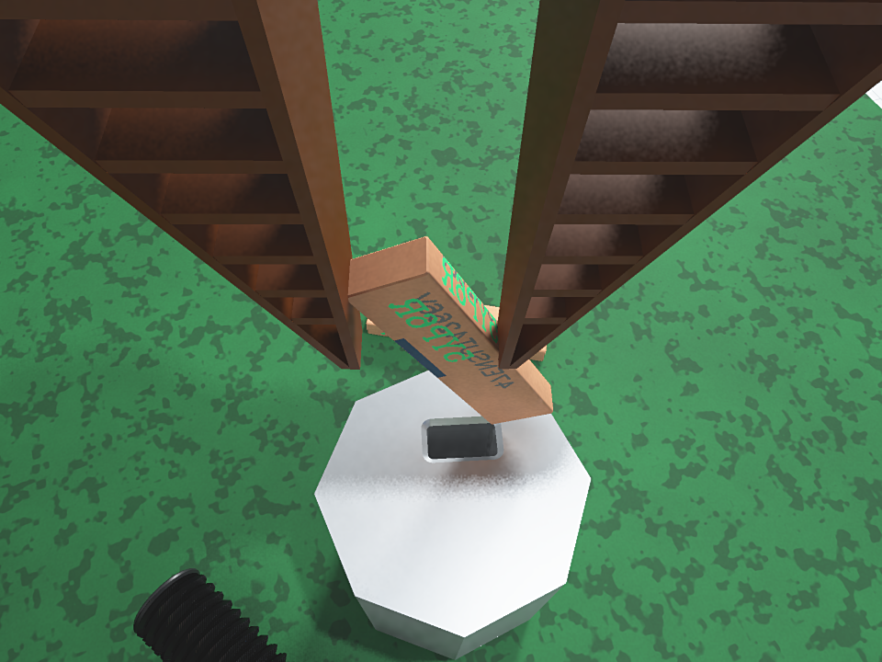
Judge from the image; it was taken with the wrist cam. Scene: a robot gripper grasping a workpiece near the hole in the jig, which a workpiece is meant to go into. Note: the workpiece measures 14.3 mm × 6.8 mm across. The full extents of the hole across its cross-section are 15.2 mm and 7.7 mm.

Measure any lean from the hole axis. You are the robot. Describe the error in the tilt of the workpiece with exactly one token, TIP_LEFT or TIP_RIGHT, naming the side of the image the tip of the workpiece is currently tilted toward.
TIP_RIGHT
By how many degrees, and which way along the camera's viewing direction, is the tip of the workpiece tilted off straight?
8° away from the camera
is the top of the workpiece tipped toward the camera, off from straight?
yes
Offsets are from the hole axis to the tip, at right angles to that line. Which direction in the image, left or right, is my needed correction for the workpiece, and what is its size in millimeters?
Left, 11 mm
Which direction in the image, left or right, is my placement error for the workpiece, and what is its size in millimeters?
Right, 11 mm
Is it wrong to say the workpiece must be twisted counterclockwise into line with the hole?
No
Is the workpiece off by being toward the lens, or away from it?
Away from the lens, 9 mm.
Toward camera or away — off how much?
9 mm away from the camera.
